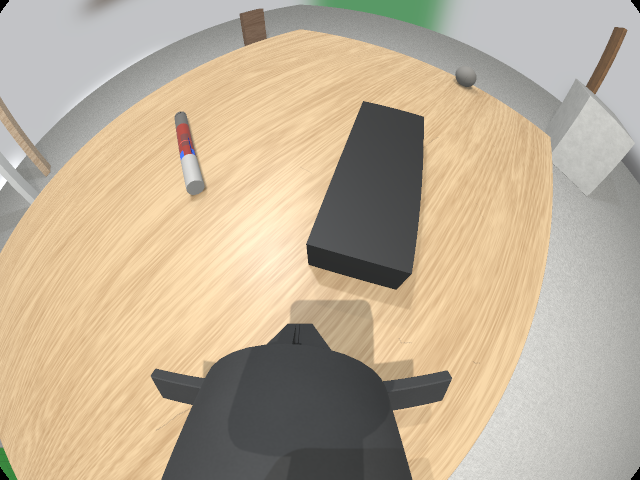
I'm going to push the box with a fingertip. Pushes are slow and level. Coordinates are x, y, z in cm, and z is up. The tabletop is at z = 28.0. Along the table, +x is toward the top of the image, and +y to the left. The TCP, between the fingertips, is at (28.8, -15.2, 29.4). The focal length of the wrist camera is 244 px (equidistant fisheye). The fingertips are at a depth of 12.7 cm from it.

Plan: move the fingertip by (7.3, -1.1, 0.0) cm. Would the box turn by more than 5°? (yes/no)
yes
